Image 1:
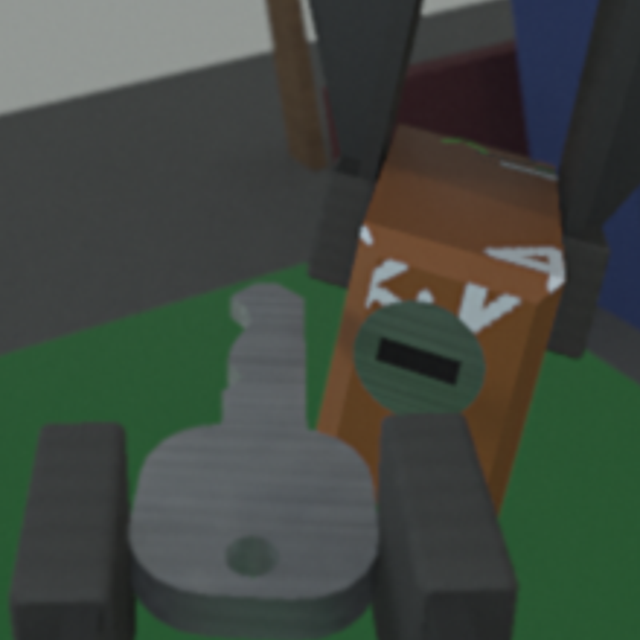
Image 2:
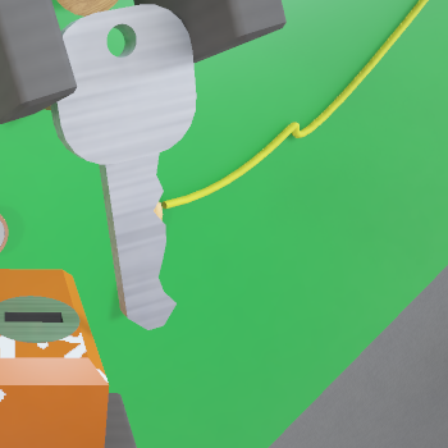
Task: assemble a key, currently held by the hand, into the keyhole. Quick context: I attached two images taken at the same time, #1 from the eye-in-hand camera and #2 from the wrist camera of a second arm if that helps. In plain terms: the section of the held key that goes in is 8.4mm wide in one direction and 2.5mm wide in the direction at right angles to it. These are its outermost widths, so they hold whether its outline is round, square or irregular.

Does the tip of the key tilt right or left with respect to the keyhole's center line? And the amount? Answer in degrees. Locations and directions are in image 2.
Right, 11°
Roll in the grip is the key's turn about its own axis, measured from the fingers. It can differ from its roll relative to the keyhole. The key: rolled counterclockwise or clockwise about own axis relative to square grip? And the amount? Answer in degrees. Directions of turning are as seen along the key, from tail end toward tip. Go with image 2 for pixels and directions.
Clockwise, 1°
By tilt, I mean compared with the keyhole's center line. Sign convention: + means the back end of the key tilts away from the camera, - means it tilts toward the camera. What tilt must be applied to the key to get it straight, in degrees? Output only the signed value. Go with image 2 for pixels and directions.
+4
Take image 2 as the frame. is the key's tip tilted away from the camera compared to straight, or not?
yes
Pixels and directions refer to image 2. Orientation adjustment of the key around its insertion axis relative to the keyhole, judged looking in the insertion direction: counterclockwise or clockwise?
clockwise
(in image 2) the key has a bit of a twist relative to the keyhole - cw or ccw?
ccw
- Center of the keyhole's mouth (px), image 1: (418, 360)
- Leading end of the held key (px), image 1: (266, 294)
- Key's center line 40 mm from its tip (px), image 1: (252, 561)
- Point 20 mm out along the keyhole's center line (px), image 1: (397, 477)
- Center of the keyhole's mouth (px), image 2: (33, 317)
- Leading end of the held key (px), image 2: (151, 323)
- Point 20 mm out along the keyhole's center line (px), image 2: (37, 193)
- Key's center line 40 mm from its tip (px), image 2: (117, 53)
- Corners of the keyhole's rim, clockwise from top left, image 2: (4, 312), (61, 312), (63, 322), (4, 322)
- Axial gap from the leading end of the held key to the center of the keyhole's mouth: 0.4 mm
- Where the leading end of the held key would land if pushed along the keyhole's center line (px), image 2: (151, 326)
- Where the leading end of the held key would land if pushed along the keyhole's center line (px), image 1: (267, 292)
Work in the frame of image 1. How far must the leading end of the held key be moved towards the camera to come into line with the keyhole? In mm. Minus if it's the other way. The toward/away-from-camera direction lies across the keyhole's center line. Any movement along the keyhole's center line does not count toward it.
-0.9
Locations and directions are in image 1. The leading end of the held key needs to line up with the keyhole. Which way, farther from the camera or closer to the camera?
Farther
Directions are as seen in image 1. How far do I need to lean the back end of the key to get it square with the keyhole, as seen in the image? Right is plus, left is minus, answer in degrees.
-12°
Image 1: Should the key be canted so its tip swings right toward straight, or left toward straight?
Right
